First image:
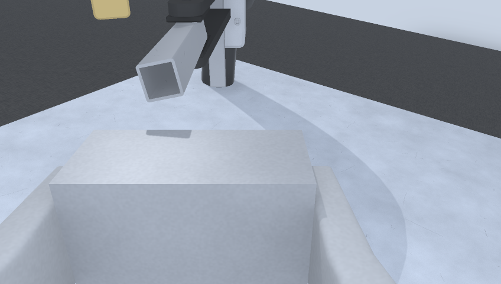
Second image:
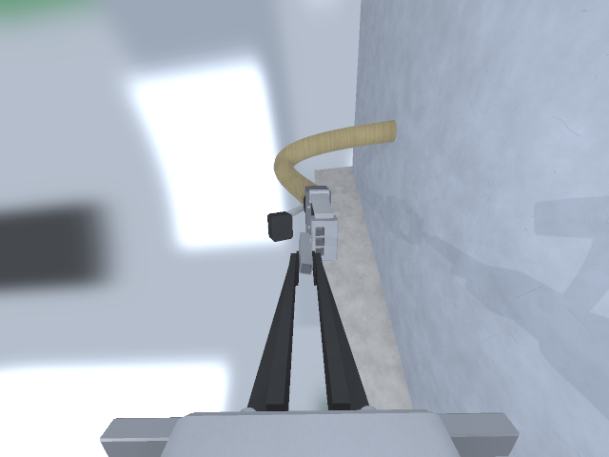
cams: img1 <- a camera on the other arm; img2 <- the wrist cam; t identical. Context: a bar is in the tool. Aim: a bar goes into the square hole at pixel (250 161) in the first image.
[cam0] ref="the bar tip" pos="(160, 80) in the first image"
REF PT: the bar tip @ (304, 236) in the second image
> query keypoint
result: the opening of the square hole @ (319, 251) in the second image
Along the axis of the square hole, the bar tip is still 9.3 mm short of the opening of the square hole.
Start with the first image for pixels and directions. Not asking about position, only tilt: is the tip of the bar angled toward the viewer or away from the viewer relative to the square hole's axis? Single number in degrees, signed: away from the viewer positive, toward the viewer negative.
-1
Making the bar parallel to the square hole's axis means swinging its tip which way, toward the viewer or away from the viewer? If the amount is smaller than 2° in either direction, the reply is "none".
none
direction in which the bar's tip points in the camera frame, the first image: [0.01, 0.44, -0.90]
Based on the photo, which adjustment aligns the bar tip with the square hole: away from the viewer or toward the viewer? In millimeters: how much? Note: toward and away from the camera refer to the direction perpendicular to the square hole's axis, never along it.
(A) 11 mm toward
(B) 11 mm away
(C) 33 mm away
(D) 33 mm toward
B
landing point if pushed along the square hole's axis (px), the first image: (151, 93)
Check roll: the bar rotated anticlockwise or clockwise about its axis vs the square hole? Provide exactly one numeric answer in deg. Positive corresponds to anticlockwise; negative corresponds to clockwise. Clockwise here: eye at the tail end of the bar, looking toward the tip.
-11
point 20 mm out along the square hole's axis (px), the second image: (321, 259)
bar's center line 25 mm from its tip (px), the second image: (304, 245)
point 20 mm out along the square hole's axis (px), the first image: (250, 127)
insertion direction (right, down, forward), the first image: [0.00, 0.45, -0.89]
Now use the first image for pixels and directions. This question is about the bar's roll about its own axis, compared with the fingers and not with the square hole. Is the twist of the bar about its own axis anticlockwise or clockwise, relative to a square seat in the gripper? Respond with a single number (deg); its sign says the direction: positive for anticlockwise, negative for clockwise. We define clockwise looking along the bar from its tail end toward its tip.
-11
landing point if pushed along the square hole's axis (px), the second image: (304, 233)
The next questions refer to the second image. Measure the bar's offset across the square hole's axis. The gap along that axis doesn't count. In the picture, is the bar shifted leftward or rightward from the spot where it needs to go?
It's shifted leftward.
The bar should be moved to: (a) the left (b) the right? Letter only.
b
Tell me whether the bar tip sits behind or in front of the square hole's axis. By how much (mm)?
25 mm in front
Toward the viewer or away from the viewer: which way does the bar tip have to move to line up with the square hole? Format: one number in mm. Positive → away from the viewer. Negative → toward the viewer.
25
